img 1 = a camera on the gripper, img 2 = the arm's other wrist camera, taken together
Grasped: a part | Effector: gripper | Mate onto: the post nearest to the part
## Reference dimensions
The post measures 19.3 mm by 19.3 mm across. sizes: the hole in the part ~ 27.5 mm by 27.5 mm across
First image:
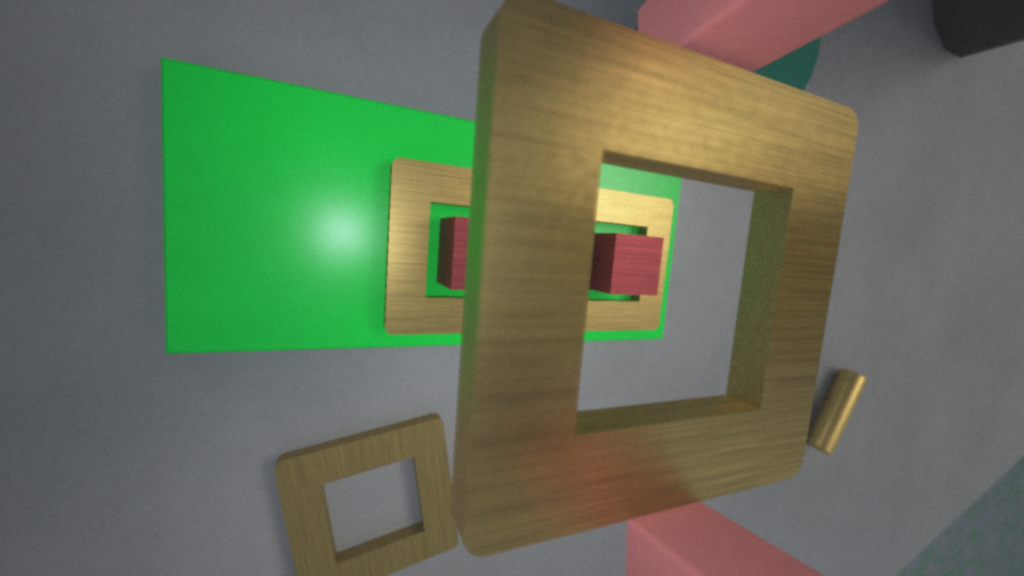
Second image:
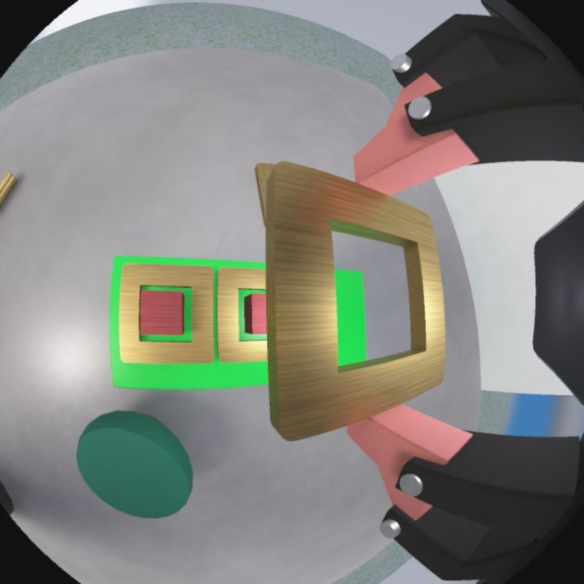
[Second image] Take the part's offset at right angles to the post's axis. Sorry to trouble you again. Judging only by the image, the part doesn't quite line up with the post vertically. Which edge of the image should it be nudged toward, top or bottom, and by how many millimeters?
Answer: Bottom, 0.9 mm
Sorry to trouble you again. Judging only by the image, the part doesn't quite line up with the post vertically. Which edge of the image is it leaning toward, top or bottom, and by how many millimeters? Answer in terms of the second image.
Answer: Top, 0.9 mm
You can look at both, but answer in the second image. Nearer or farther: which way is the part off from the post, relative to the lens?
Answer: Farther
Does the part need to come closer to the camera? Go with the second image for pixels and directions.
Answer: Yes.
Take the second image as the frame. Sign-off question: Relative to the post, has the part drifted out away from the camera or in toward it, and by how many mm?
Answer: Out away from the camera, 1.2 mm
